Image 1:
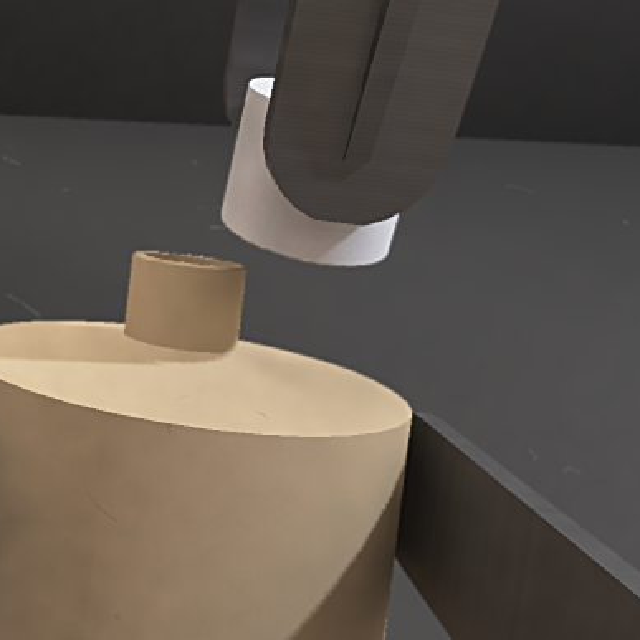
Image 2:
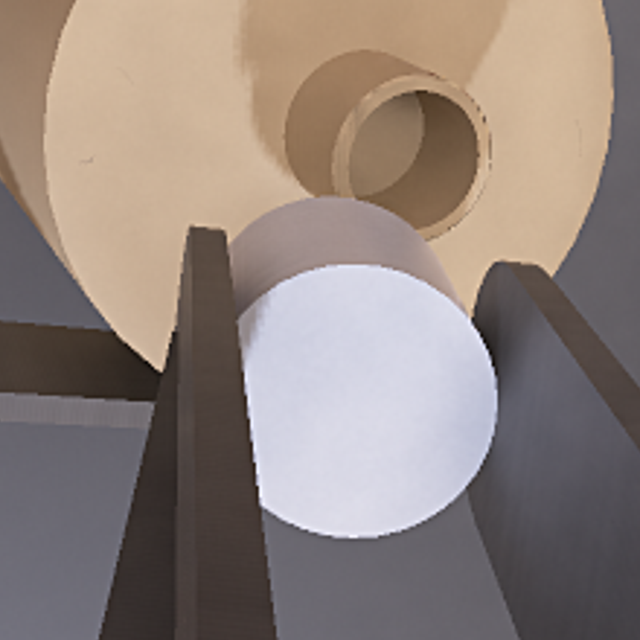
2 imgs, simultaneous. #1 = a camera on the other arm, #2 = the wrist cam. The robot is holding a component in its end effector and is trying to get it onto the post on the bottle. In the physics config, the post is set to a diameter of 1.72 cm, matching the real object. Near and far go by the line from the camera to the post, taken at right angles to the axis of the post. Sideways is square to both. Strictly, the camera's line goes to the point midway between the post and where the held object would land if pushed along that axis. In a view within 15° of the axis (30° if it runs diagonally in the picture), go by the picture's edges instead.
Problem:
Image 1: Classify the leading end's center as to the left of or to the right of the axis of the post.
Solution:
Right
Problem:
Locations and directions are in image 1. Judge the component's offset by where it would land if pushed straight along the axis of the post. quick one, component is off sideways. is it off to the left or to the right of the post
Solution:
to the right
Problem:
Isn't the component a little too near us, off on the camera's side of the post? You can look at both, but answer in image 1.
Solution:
Yes
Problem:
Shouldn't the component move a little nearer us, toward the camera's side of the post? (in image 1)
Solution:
No
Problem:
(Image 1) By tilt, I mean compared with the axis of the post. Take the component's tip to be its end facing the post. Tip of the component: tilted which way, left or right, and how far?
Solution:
6° to the left
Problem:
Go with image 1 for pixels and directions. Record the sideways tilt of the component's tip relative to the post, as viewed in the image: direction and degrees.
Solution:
Left, 6°
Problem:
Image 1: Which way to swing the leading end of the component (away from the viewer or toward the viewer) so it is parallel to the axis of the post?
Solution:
Toward
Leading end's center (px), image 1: (302, 232)
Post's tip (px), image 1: (189, 259)
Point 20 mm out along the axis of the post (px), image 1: (204, 129)
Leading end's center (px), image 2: (328, 315)
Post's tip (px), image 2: (414, 161)
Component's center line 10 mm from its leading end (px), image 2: (340, 357)
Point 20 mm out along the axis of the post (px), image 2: (523, 223)
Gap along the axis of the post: 6 mm
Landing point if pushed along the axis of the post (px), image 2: (301, 291)
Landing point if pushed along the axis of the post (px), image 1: (296, 276)
